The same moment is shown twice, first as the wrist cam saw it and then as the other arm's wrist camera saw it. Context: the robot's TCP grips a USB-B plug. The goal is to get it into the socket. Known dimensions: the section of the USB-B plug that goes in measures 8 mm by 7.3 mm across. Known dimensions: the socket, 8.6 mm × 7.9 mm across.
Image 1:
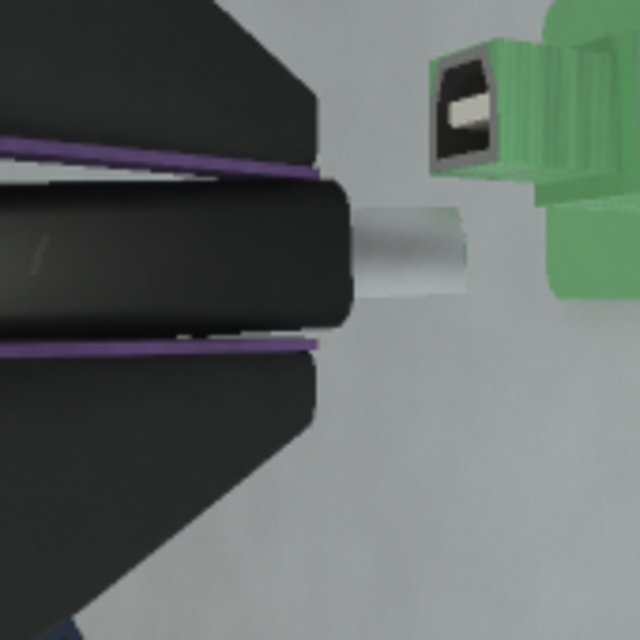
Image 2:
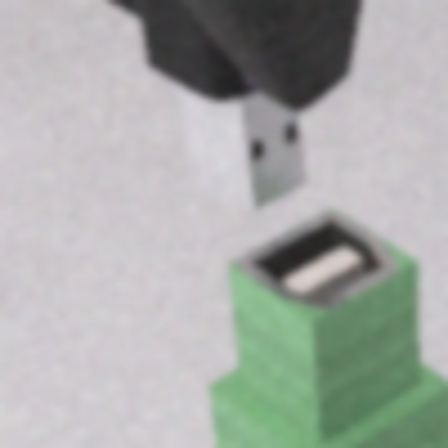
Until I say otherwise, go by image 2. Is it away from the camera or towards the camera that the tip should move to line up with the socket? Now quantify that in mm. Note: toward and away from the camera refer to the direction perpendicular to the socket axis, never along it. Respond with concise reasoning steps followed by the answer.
Image 2: tip at (254, 184), socket at (322, 261)
Image 1: tip at (442, 250), socket at (462, 109)
Let g be the gap along the axis, d the offset away from image 2's camera, and s the offset to the right in image 2
s ≈ -5.0 mm
In image 2 it looks 7.0 mm out along the axis: 0.8 g + 0.6 d + 0.01 s = 7.0
In image 1 it looks 12.4 mm across the axis (down is positive): 0.9 d - 0.43 s = 12.4
Solving: g = 0.3 mm, d = 11.4 mm
=> towards, 11.4 mm

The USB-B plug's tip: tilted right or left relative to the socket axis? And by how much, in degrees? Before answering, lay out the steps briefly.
Tip at (254, 184)
10 mm back along its center line: (241, 81)
If it were straight, that would be at (245, 83)
The difference has a component of 4.1 px left
At about 12.21 px/mm, that's 4.1 / 12.21 = 0.3 mm
Its back end leans asin(0.3 / 10) = 2° that way, so its tip points right
=> right, 2 degrees

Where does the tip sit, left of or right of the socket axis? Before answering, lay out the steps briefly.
Tip at (254, 184), socket at (322, 261)
Gap along the axis ≈ 0.3 mm
Pushed straight in, it lands at (255, 187)
Its miss has a component of 61.0 px left
Scale that way ≈ 12.11 px/mm
Offset = 61.0 / 12.11 = 5.0 mm
=> left

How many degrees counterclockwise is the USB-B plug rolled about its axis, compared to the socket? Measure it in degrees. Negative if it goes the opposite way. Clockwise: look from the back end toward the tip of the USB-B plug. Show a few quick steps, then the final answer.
Across its tip, its midline runs from (217, 202) to (291, 165)
Matched to the socket, that would run from (217, 203) to (291, 165)
So it's rolled about 1° clockwise
=> -1

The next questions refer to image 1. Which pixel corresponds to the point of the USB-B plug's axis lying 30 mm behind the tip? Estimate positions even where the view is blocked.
(110, 261)

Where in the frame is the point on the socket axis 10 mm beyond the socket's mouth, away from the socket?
(359, 99)

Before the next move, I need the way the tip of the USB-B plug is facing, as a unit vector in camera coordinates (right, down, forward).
[0.90, -0.05, 0.44]

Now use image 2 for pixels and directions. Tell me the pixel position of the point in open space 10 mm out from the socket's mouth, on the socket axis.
(315, 157)

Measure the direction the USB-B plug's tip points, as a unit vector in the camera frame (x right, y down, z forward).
[0.10, 0.77, 0.63]

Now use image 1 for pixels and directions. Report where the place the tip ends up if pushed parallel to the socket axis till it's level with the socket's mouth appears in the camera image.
(446, 250)

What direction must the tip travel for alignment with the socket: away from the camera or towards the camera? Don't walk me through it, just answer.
towards

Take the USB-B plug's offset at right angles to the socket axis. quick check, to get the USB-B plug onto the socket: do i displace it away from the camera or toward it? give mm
toward the camera, 1.2 mm
